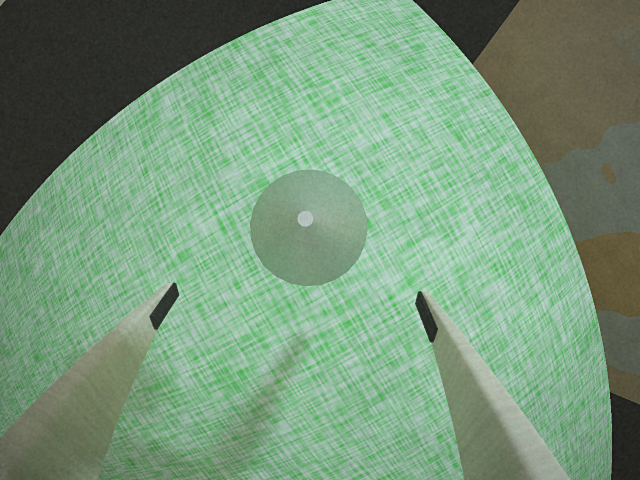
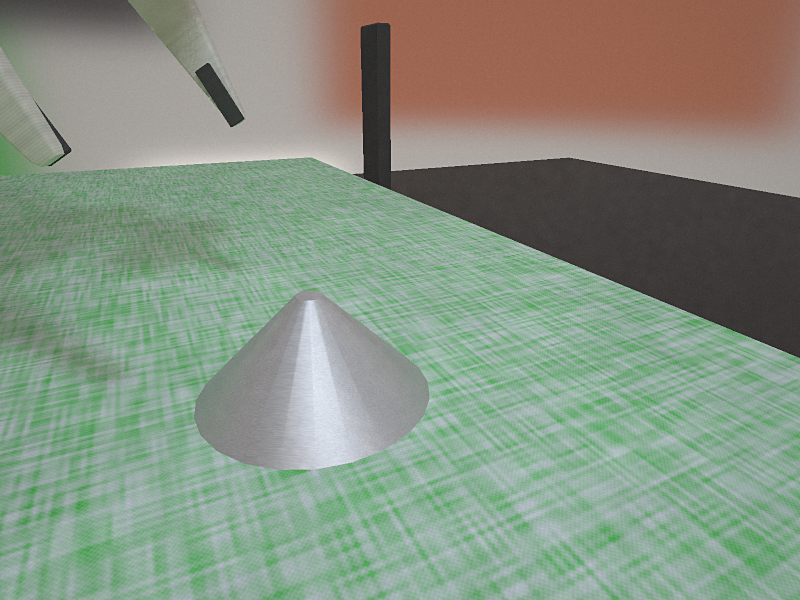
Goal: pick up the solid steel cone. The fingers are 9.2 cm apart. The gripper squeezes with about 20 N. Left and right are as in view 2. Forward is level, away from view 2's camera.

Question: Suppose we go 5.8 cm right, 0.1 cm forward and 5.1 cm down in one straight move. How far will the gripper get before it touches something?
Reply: All the way
